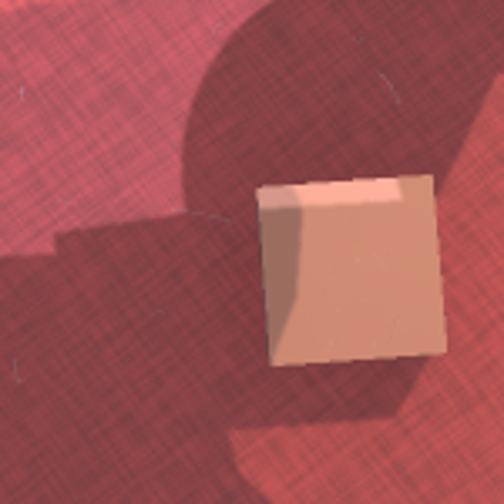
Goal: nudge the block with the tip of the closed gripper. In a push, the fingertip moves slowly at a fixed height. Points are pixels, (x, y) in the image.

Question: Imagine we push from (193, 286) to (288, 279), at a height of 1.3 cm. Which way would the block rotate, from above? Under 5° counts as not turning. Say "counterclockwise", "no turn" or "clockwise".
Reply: no turn

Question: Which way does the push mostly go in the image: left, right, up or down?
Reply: right
